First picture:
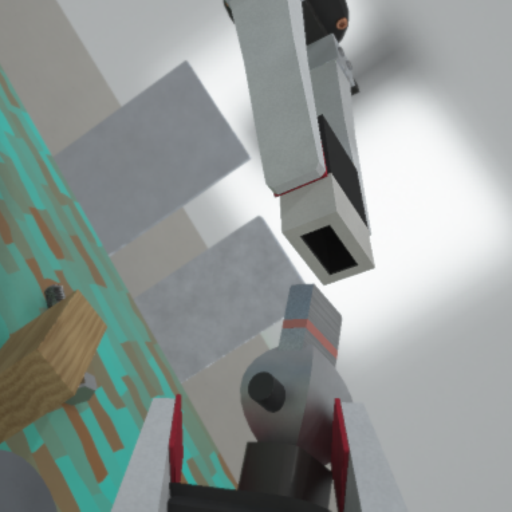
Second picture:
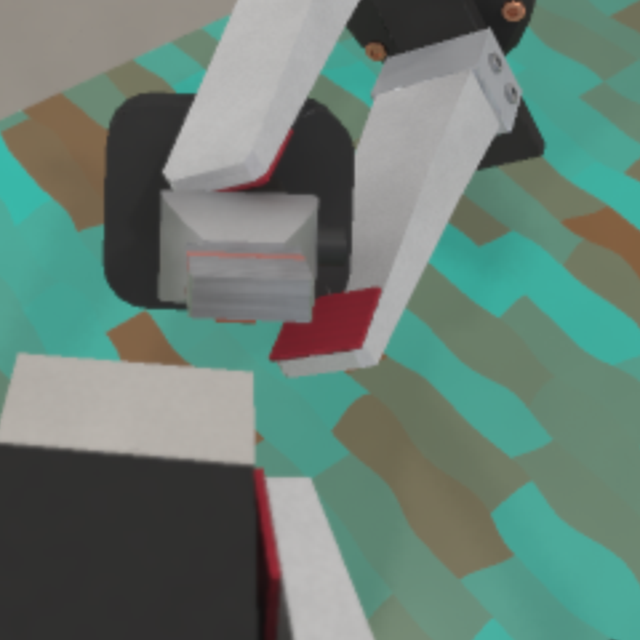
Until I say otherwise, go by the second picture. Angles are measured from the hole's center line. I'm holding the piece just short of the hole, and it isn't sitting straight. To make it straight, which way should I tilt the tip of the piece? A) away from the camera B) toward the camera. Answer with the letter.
A
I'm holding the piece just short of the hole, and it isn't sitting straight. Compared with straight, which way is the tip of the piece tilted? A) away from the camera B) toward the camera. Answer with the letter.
B
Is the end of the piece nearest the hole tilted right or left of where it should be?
right
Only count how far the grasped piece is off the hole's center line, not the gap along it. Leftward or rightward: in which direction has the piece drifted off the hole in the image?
Rightward
